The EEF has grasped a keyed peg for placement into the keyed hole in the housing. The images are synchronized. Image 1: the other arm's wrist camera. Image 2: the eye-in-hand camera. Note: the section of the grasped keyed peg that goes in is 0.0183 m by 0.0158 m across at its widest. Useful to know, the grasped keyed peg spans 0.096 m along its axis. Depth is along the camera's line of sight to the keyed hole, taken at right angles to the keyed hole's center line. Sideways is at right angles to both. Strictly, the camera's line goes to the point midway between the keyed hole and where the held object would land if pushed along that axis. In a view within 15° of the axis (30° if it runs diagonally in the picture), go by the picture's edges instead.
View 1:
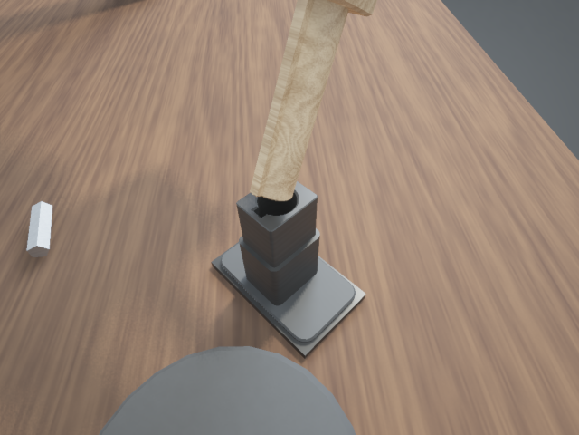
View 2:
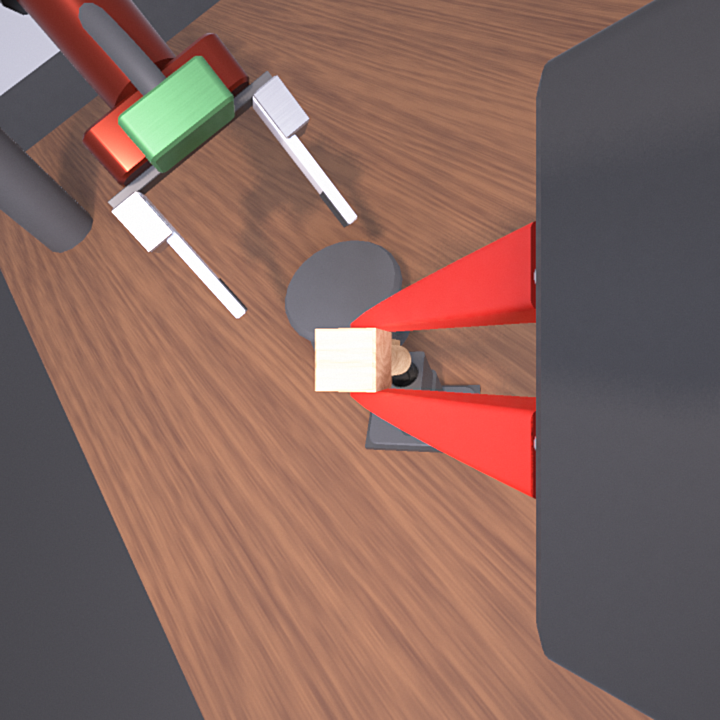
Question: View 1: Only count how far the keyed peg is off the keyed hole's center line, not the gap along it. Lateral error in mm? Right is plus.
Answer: -2 mm

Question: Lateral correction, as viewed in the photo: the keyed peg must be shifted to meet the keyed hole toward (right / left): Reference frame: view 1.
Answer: Right

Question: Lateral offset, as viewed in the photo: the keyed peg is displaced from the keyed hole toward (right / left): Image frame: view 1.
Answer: Left

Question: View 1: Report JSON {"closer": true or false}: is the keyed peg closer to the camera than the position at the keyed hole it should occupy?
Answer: {"closer": true}

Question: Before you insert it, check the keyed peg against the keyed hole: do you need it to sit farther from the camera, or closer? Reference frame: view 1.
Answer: Farther

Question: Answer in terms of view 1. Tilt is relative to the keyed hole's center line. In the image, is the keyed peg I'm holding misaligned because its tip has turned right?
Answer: No

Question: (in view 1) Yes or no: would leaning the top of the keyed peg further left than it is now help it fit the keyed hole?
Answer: yes

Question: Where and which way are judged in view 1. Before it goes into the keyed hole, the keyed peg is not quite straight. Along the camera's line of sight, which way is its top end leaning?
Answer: Away from the camera
